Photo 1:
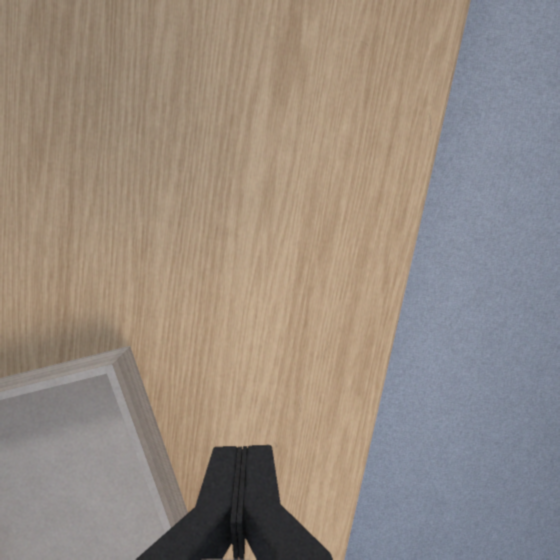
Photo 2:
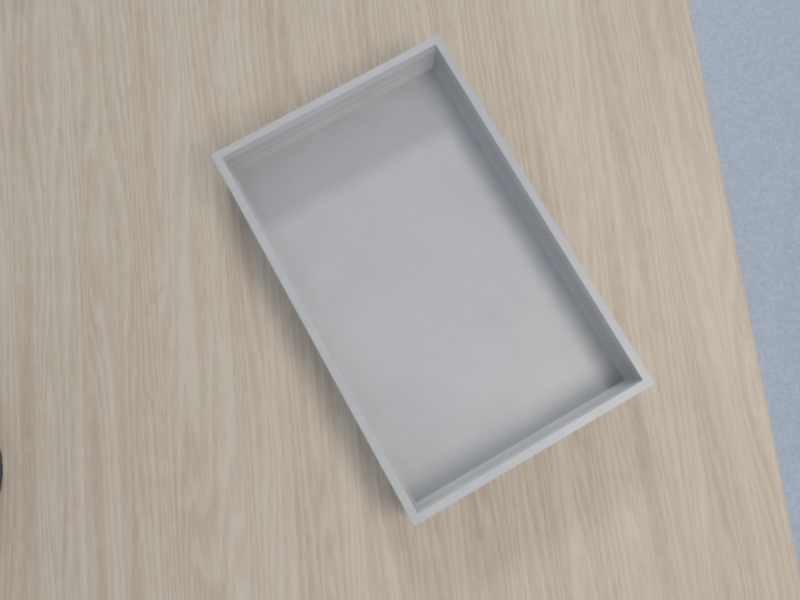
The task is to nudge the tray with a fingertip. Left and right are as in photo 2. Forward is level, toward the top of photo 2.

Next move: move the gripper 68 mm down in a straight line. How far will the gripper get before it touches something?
All the way
